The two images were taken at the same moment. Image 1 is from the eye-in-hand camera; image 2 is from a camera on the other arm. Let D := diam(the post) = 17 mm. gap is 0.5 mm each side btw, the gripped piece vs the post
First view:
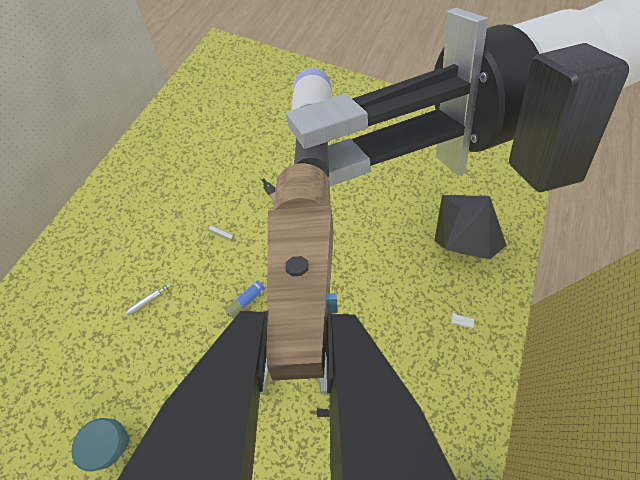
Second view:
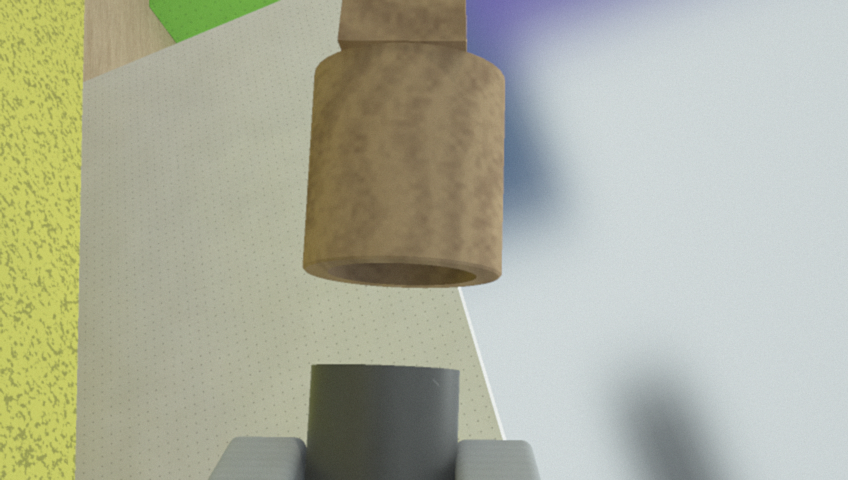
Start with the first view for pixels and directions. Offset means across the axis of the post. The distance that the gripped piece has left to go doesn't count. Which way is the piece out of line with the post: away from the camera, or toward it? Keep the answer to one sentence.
It is out of line toward the camera.
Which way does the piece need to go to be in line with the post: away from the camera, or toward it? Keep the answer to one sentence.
It needs to go away from the camera.
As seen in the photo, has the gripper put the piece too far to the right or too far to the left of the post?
It has put it too far to the left.
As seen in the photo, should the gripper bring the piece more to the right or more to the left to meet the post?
It should bring it more to the right.
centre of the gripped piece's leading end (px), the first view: (303, 186)
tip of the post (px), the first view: (311, 173)
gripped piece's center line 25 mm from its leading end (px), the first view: (301, 222)
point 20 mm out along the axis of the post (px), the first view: (310, 199)
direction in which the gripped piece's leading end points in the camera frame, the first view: [-0.01, -0.69, 0.73]
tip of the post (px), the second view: (385, 368)
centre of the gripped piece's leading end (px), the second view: (402, 275)
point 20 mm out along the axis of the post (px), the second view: (393, 198)
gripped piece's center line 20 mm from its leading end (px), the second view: (408, 117)
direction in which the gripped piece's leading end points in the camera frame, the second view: [-0.03, 0.98, -0.19]
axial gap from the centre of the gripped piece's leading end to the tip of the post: 11.4 mm
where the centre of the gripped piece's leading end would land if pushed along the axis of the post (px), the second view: (398, 369)
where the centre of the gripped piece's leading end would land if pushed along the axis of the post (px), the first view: (303, 171)
